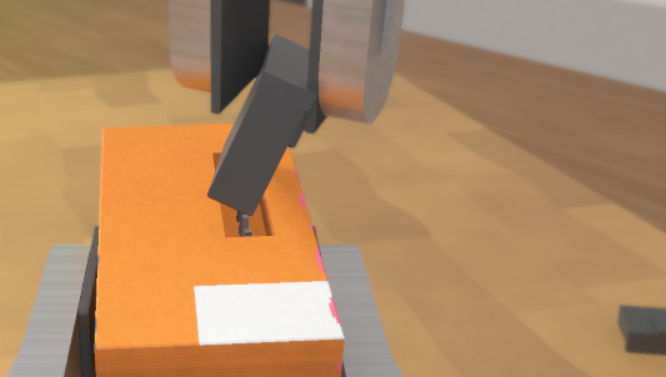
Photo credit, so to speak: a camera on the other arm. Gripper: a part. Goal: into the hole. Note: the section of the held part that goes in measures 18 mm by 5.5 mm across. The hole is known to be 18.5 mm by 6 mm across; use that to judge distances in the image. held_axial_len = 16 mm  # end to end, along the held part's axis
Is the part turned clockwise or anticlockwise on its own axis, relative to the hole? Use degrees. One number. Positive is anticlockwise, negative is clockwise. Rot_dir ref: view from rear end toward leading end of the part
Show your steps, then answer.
Across its leading end, its midline runs from (215, 169) to (257, 189)
Matched to the hole, that would run from (215, 172) to (257, 187)
So it's rolled about 14° clockwise
Final answer: -14
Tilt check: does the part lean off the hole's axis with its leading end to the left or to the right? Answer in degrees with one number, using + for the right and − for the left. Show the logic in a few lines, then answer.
Leading end at (236, 179)
10 mm back along its center line: (272, 105)
If it were straight, that would be at (238, 104)
The difference has a component of 34.3 px to the right
At about 8.85 px/mm, that's 34.3 / 8.85 = 3.9 mm
Its rear end leans asin(3.9 / 10) = 23° that way, so its leading end points to the left
Final answer: -23
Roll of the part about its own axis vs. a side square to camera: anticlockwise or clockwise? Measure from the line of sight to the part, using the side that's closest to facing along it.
anticlockwise
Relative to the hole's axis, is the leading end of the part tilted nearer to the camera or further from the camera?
nearer
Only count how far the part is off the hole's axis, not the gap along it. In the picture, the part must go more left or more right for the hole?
More right
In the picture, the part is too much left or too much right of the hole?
Too much left
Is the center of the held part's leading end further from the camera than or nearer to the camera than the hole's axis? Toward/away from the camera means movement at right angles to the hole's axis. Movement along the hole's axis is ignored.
nearer
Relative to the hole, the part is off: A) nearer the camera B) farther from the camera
A
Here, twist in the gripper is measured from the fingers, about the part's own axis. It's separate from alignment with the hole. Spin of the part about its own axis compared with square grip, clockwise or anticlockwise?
anticlockwise
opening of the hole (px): (243, 191)
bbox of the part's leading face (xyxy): [205, 146, 263, 218]
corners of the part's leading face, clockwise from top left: (223, 146), (263, 164), (251, 218), (205, 197)
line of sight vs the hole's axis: 57°
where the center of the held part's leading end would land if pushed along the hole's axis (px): (235, 200)
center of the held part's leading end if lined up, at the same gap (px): (243, 171)
